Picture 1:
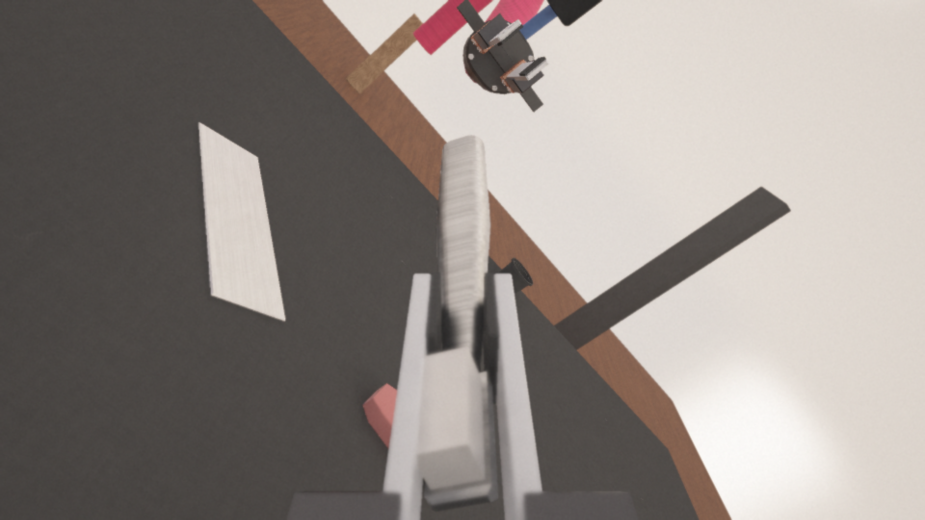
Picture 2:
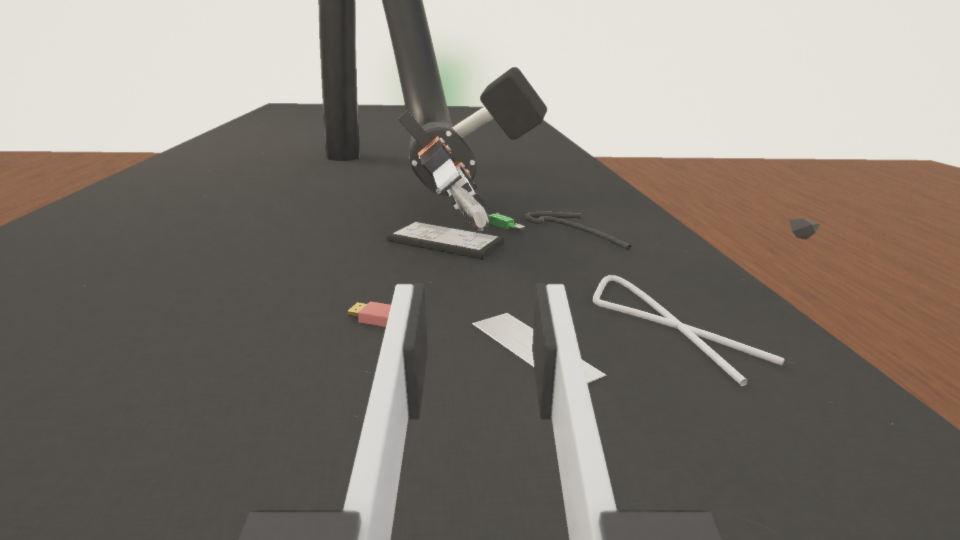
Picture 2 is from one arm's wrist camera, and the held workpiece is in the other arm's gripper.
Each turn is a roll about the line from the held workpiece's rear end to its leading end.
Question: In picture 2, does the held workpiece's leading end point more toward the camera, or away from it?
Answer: Toward
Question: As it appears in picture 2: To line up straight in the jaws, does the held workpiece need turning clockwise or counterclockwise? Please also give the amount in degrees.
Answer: Counterclockwise, 17.5°
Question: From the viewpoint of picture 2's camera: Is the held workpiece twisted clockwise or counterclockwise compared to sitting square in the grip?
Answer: Clockwise
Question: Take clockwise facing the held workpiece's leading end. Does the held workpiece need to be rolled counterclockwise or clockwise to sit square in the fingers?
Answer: Counterclockwise
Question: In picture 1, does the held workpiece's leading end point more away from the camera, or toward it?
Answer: Away
